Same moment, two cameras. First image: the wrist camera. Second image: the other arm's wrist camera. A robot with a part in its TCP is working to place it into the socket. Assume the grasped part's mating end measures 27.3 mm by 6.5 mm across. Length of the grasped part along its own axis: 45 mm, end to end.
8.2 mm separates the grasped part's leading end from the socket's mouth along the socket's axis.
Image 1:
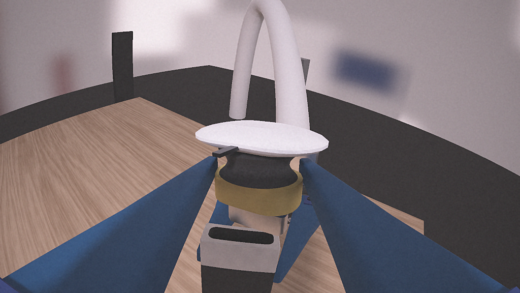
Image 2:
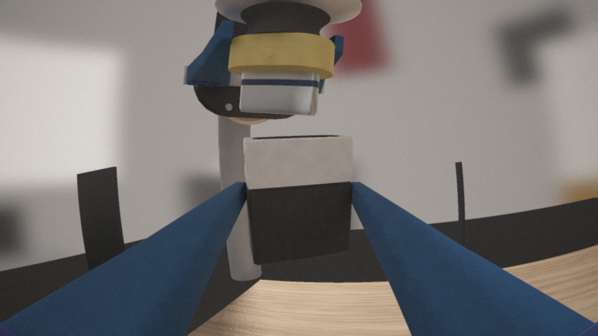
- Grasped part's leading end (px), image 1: (256, 225)
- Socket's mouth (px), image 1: (241, 235)
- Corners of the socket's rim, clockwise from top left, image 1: (210, 226), (273, 232), (274, 245), (206, 237)
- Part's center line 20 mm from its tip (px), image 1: (257, 184)
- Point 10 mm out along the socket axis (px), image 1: (242, 218)
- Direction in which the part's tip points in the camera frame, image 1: [-0.02, 0.97, 0.25]
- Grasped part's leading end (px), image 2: (277, 113)
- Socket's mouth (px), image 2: (296, 136)
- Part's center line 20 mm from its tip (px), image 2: (281, 57)
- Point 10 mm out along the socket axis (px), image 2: (296, 107)
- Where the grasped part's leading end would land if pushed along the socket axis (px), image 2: (277, 137)
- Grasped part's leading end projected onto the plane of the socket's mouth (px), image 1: (254, 239)

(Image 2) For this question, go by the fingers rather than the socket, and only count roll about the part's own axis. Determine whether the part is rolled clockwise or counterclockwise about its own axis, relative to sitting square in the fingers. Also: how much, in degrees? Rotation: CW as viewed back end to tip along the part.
28° clockwise

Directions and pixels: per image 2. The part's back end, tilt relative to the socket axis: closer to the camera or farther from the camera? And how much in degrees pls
1° farther

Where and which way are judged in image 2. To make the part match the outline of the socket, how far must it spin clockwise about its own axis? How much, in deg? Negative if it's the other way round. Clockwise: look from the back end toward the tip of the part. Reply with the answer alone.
-28

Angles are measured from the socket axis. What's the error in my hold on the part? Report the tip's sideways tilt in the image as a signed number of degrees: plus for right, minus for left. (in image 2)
-5°

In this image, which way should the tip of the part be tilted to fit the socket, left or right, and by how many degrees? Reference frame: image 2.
Right, 5 degrees
